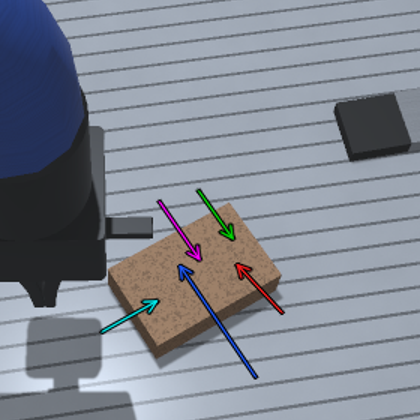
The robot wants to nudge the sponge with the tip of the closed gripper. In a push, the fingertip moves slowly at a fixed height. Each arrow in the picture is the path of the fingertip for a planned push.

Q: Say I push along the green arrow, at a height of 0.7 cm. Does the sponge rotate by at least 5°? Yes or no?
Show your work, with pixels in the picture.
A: The push goes from [198, 190] to [232, 238].
In the picture, it goes mostly down.
The center of mass is at [193, 279]. Projected to the push's height, it's at [192, 283].
The push's line passes right of the center of mass.
Pushing down, right of the center of mass, turns it clockwise.
Answer: Yes
